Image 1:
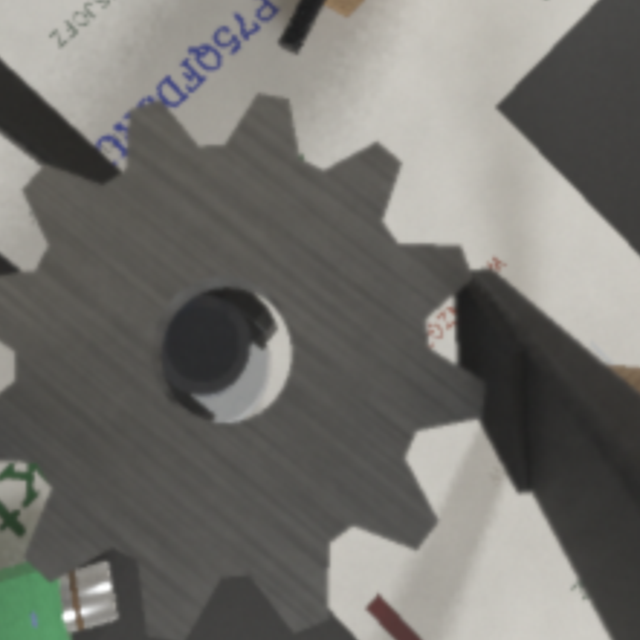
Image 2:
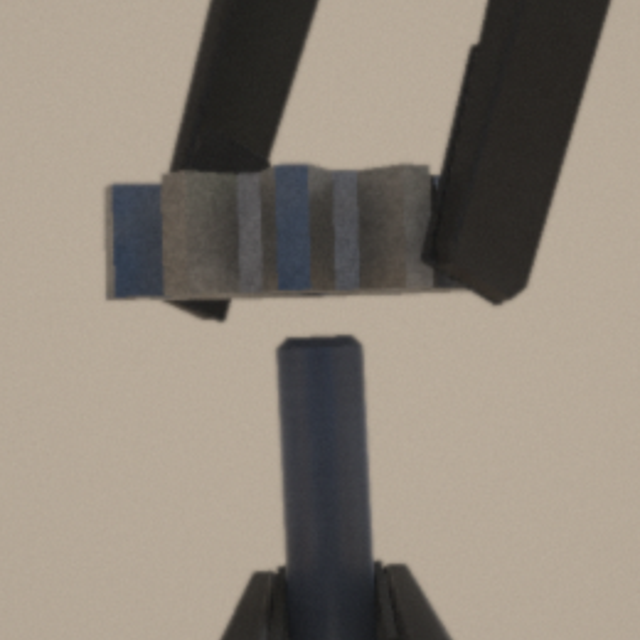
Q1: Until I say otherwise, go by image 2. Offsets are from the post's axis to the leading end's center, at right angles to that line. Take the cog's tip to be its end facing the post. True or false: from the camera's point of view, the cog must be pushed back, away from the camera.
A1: False
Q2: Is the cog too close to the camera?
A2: No.
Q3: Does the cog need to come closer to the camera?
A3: Yes.
